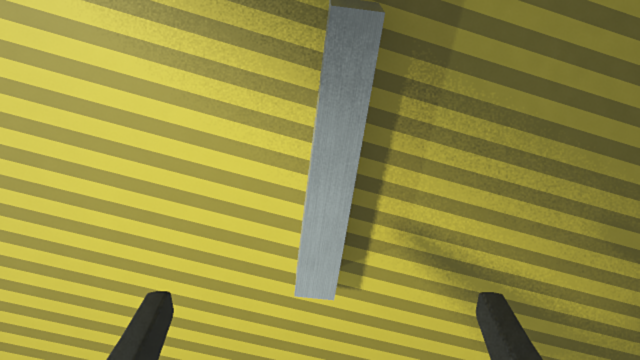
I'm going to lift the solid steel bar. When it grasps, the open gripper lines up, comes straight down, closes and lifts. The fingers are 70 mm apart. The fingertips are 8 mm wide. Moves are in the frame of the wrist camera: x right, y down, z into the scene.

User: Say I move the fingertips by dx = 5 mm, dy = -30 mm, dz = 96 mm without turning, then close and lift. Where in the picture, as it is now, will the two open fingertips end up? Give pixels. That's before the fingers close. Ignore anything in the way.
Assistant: (251, 175) and (415, 175)

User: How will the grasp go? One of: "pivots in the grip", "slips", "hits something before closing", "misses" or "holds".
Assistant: holds

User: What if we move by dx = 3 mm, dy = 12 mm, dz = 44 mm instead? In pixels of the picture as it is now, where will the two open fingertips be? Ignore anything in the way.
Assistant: (223, 303) and (442, 304)

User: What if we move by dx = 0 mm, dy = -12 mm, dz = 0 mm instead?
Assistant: (172, 250) and (477, 251)
